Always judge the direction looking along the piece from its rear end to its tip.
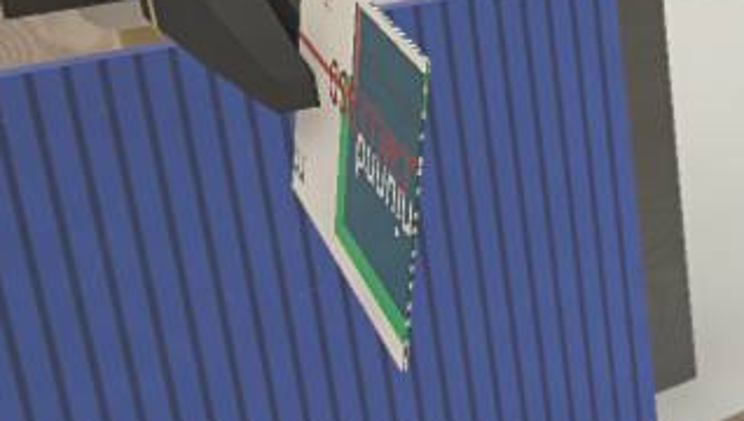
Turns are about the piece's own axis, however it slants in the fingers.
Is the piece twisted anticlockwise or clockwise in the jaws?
Anticlockwise
